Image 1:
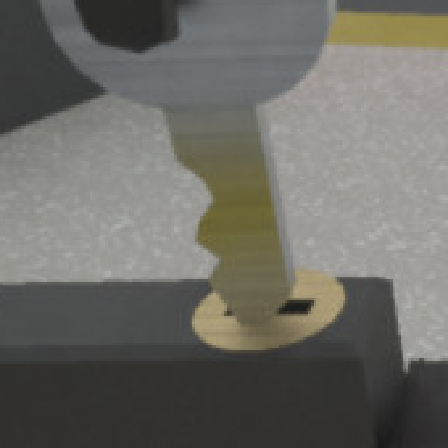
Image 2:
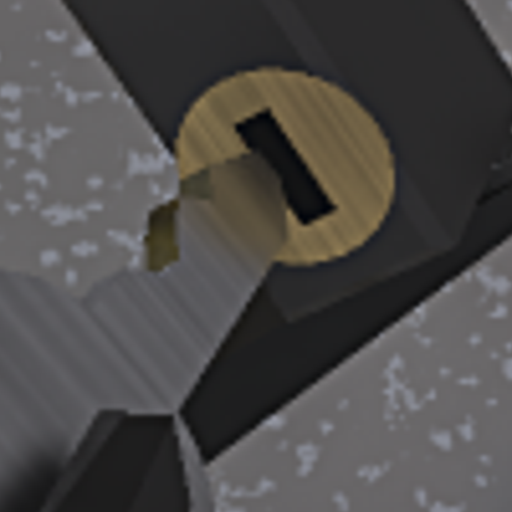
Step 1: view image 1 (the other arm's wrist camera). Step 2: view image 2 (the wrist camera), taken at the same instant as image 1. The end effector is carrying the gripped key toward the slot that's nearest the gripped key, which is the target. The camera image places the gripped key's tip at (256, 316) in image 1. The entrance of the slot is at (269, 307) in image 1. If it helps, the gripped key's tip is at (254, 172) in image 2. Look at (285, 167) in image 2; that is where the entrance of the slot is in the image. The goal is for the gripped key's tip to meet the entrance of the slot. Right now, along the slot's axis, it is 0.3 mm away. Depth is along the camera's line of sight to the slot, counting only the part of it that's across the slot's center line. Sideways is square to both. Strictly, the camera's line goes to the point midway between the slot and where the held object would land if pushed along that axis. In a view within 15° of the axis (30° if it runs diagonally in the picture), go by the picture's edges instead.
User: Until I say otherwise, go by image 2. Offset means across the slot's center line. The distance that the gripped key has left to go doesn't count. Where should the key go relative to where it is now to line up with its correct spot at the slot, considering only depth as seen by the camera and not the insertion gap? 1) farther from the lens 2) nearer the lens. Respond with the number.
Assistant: 2
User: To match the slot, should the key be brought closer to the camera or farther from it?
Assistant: Closer
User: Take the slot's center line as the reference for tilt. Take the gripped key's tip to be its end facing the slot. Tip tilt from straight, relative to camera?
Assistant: 4° toward the camera.
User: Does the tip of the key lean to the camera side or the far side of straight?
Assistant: It leans to the camera side, by 4°.
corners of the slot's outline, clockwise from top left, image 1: (231, 300), (316, 299), (308, 315), (222, 316)
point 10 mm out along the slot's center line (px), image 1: (251, 213)
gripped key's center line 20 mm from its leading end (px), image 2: (132, 347)
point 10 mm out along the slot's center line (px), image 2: (236, 243)
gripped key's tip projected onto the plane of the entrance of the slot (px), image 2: (255, 170)
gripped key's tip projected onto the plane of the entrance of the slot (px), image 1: (256, 318)
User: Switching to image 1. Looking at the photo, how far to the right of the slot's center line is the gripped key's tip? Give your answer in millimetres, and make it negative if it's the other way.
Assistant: -1.3
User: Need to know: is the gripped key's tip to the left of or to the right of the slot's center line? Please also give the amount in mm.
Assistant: left, 1.3 mm
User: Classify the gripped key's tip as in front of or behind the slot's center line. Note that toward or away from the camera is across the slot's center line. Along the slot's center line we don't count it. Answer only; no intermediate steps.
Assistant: in front
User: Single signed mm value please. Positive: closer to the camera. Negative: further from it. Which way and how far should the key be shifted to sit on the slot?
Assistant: -1.4
